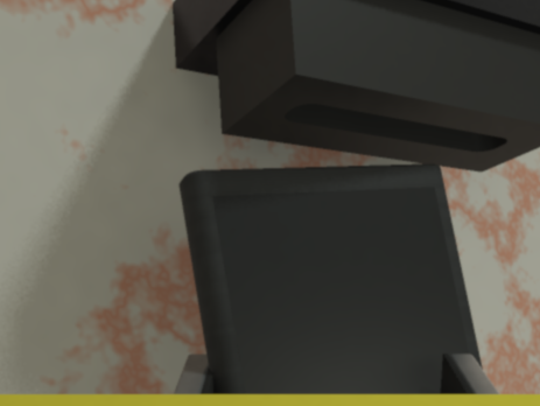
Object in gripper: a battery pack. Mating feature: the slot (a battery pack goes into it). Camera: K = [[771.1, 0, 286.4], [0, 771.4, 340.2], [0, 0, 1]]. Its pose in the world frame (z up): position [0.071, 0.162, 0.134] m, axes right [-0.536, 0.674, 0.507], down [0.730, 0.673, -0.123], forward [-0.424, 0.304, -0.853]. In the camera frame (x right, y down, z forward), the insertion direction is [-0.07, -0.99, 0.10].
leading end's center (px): [316, 173]
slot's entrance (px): [403, 130]
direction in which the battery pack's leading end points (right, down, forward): [-0.17, -0.98, 0.12]
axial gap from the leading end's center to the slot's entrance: 11.2 mm
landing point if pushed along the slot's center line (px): [312, 115]
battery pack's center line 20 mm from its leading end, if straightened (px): [324, 279]
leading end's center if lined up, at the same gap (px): [408, 184]
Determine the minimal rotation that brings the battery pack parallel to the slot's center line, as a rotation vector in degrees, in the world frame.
[-3, 3, -5]
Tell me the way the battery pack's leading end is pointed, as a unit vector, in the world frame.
[-0.67, -0.74, -0.07]
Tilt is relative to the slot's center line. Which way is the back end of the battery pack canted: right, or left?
It's canted right.
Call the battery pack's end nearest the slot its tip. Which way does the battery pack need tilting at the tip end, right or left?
Right
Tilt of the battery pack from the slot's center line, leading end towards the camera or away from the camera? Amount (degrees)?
1 deg away
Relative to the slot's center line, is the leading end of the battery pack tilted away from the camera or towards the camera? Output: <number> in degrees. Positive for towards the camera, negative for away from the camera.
-1
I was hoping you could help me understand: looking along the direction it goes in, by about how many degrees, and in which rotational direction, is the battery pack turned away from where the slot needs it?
9° counterclockwise
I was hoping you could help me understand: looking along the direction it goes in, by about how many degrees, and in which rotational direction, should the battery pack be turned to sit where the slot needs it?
9° clockwise
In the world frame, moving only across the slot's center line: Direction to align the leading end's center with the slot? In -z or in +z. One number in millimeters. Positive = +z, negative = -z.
0.2
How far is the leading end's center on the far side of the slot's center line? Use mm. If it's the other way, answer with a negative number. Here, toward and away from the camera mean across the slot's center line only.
-13.1
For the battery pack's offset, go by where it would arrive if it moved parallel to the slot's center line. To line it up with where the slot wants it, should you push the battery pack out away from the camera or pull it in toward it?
Push out
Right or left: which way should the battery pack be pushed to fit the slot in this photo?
It should be pushed to the right.
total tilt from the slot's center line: 6 deg
